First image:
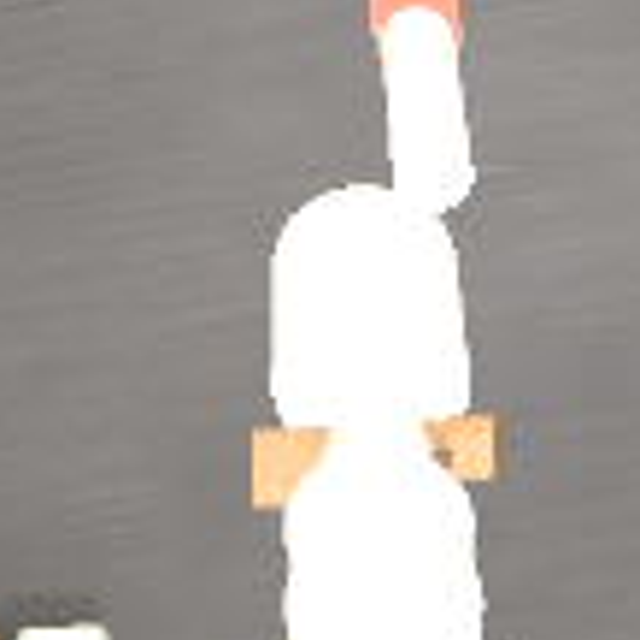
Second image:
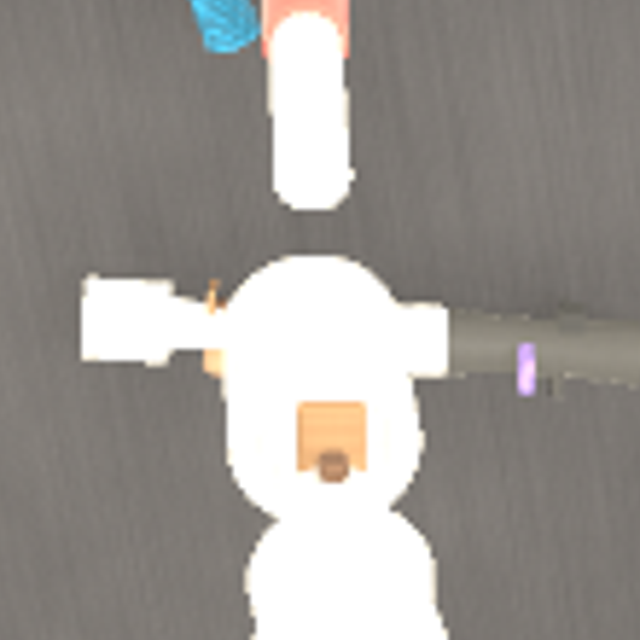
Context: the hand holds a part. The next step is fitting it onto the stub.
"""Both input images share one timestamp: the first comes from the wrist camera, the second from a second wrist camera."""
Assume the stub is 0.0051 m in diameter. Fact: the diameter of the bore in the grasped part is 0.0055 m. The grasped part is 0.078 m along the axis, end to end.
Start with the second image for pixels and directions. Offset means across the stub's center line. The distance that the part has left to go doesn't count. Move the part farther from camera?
No
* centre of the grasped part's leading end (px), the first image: (364, 263)
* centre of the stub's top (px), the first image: (432, 176)
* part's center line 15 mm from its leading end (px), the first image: (373, 416)
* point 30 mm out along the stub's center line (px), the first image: (463, 450)
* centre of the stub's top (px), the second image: (311, 176)
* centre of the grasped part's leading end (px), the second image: (311, 331)
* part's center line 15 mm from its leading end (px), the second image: (328, 475)
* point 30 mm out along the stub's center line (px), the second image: (323, 443)
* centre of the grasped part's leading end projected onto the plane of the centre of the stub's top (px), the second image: (307, 240)
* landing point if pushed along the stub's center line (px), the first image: (359, 173)
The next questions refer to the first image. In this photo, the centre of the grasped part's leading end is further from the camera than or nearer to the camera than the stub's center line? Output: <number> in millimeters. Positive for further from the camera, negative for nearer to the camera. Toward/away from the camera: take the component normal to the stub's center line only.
-0.5
